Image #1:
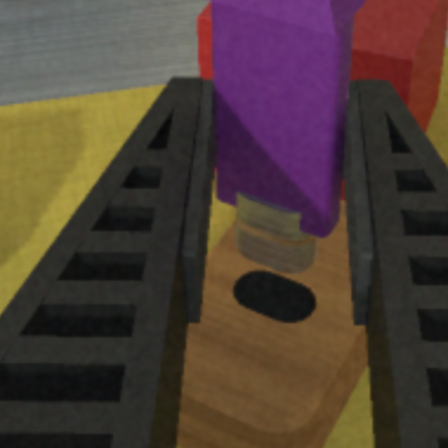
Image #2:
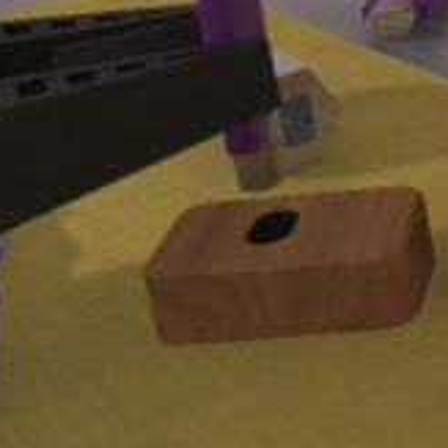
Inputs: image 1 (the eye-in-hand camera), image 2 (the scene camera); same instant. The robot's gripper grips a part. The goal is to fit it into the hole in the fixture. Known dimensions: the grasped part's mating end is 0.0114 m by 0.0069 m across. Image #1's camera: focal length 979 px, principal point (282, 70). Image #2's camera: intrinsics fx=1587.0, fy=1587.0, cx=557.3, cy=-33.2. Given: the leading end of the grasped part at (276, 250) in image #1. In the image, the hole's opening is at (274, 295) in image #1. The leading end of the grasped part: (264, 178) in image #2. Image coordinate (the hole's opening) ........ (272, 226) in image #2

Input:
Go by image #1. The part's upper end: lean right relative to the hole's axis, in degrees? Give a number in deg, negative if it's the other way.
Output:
0
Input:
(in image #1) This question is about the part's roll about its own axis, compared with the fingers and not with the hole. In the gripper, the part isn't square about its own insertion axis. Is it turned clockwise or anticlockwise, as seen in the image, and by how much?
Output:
clockwise, 27°
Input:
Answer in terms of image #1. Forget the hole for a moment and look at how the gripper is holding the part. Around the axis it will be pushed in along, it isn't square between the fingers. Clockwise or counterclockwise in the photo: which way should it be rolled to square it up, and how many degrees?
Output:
counterclockwise, 27 degrees
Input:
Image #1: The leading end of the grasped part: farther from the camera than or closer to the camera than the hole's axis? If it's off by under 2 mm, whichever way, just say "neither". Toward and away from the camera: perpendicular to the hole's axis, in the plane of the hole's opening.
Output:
neither
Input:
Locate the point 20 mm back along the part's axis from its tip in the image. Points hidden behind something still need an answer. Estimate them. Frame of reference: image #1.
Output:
(278, 133)
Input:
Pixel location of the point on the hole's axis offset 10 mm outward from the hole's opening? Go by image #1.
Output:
(275, 244)
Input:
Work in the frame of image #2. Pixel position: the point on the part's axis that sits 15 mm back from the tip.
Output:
(247, 91)
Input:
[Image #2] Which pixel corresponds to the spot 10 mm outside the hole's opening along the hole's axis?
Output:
(261, 170)
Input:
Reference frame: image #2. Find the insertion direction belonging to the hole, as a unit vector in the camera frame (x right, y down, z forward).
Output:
[0.13, 0.95, 0.29]
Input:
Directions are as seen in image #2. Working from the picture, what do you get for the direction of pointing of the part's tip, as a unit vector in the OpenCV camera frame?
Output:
[0.12, 0.95, 0.29]
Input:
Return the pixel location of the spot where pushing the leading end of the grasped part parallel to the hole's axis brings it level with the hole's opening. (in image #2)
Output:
(273, 226)
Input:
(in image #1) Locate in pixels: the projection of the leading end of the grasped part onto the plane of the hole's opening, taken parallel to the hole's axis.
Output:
(275, 294)
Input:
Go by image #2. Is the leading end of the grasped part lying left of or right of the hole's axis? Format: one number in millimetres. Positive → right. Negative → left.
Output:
0
